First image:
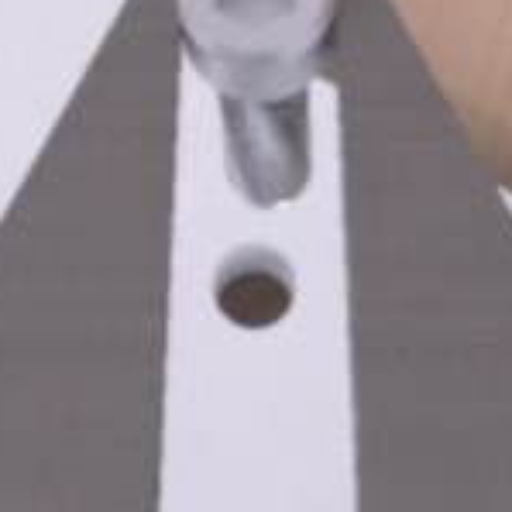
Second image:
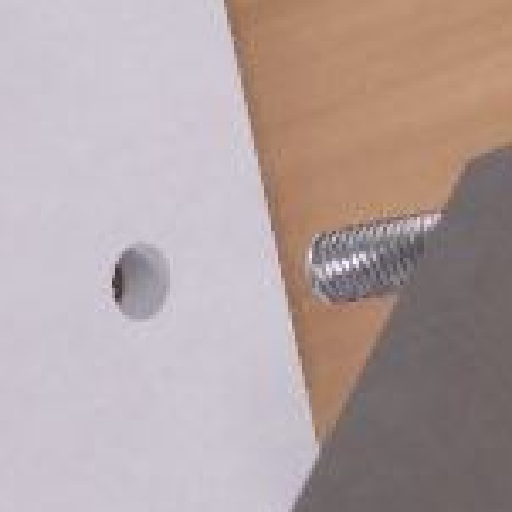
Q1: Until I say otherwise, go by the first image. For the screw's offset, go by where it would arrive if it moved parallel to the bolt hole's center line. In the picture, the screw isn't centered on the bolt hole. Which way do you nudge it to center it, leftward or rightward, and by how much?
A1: Leftward, 1.4 mm
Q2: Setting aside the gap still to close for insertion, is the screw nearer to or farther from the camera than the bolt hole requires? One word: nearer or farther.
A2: farther
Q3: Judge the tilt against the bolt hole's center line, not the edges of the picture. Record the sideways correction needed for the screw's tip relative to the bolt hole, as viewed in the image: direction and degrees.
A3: Left, 2.1°
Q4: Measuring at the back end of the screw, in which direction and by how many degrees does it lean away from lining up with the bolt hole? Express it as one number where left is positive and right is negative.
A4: +2.1°
